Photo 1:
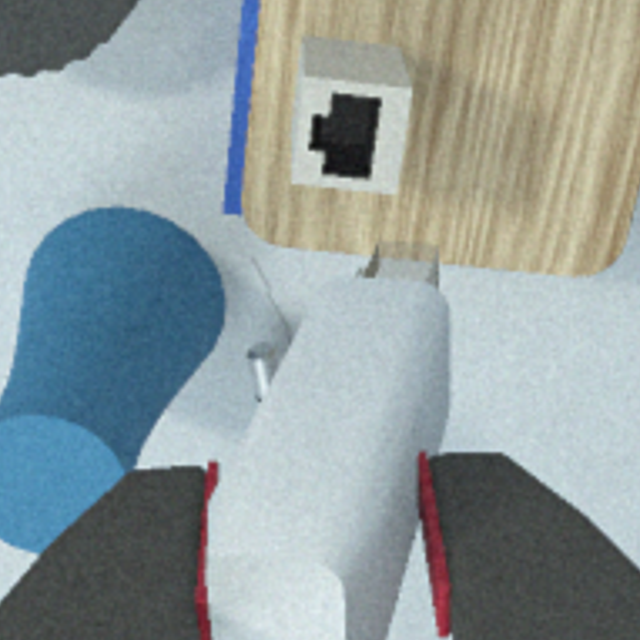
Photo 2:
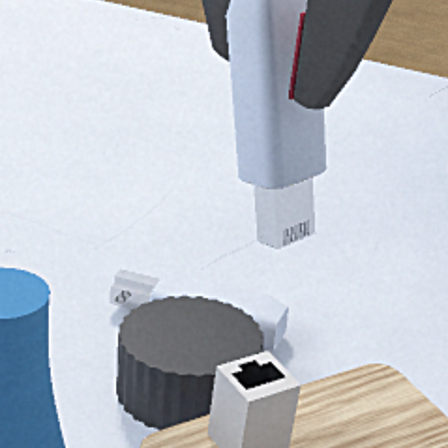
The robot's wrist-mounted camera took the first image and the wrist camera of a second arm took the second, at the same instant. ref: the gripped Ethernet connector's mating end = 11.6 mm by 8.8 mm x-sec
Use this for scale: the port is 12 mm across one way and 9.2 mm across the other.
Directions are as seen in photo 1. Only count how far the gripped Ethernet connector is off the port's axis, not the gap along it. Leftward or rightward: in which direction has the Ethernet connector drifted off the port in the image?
Rightward
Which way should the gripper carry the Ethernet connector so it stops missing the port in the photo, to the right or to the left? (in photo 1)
It should carry it to the left.
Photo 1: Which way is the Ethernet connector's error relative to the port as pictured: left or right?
Right
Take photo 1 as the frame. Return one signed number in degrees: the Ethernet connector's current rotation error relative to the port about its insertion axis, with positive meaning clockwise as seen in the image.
-9
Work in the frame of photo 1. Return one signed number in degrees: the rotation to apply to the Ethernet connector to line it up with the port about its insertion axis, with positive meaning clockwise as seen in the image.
9
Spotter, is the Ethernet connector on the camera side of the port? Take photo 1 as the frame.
No
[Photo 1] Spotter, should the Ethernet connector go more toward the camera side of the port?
Yes
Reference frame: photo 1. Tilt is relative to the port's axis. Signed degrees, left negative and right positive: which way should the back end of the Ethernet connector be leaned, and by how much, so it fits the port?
+15°
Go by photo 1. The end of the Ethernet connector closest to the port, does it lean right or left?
It leans right.
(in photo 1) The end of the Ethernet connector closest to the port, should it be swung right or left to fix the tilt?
It should be swung left.
